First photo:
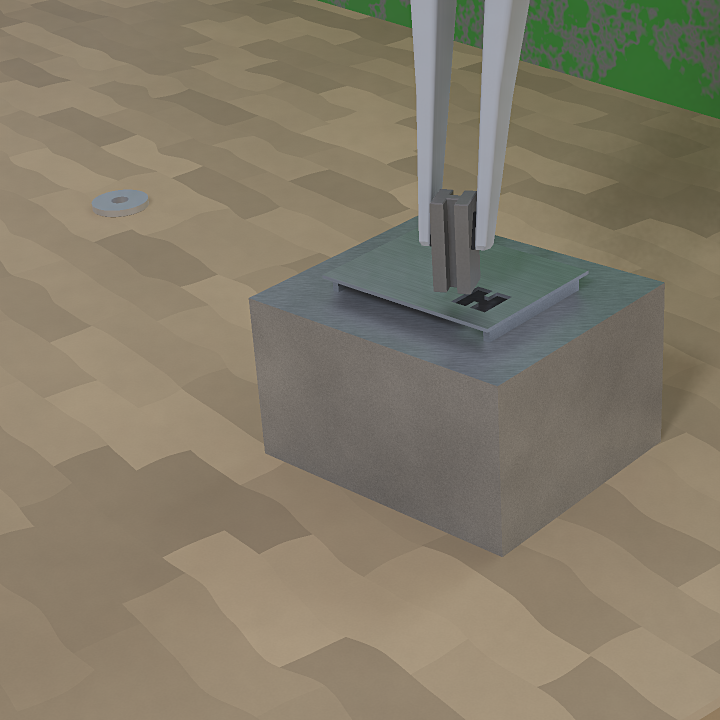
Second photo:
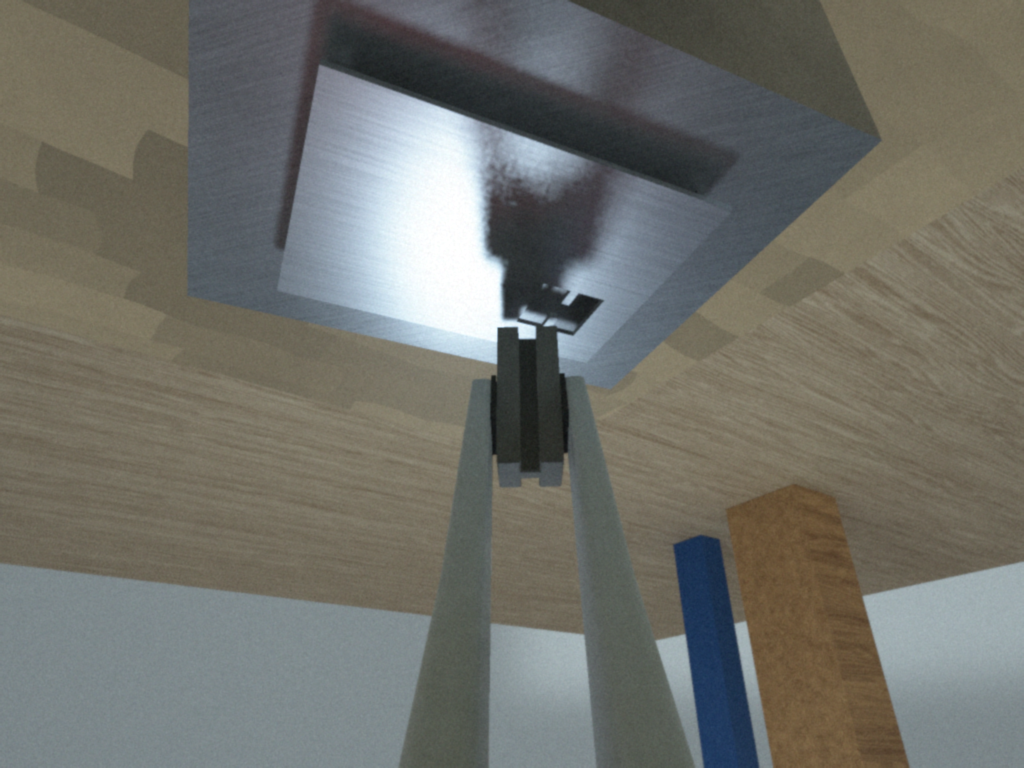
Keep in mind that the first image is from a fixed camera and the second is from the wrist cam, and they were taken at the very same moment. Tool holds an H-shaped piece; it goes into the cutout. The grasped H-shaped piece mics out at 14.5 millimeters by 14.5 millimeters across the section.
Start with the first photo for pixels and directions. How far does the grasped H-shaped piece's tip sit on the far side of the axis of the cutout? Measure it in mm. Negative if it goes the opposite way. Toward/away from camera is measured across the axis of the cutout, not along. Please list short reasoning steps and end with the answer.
The first photo: tip at (457, 285), cutout at (481, 299)
The second photo: tip at (527, 342), cutout at (559, 311)
Let g be the gap along the axis, d the offset away from the first photo's camera, and s the offset to the right in the first photo
s ≈ -9.0 mm
In the first photo it looks 5.5 mm out along the axis: 0.9 g + 0.43 d = 5.5
In the second photo it looks 7.2 mm out along the axis: 0.8 g - 0.59 d - 0.12 s = 7.2
Solving: g = 6.7 mm, d = -1.3 mm
Final answer: -1.3
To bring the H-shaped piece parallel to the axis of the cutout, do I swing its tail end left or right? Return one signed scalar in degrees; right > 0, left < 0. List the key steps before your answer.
Tip at (457, 285)
30 mm back along its center line: (454, 212)
If it were straight, that would be at (454, 212)
The difference has a component of 0.0 px right
At about 2.7 px/mm, that's 0.0 / 2.7 = 0.0 mm
Its tail end leans asin(0.0 / 30) = 0° that way
Final answer: 0
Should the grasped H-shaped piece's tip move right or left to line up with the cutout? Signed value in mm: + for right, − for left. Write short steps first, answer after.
Tip at (457, 285), cutout at (481, 299)
Gap along the axis ≈ 6.7 mm
Pushed straight in, it lands at (457, 301)
Its miss has a component of 23.7 px left
Scale that way ≈ 2.63 px/mm
Offset = 23.7 / 2.63 = 9.0 mm
Final answer: +9.0
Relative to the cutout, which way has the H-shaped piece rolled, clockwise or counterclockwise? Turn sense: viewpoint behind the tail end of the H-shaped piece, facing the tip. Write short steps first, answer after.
Across its tip, its midline runs from (439, 284) to (474, 286)
Matched to the cutout, that would run from (443, 281) to (471, 290)
So it's rolled about 25° counterclockwise
Final answer: Counterclockwise
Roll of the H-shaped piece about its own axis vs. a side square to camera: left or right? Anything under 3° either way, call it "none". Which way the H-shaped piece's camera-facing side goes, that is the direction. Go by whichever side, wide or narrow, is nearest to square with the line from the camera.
Left
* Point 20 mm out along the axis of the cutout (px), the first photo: (479, 251)
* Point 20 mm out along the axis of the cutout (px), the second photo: (563, 378)
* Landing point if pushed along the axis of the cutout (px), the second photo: (526, 320)
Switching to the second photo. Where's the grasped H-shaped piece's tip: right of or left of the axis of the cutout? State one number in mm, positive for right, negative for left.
-8.5
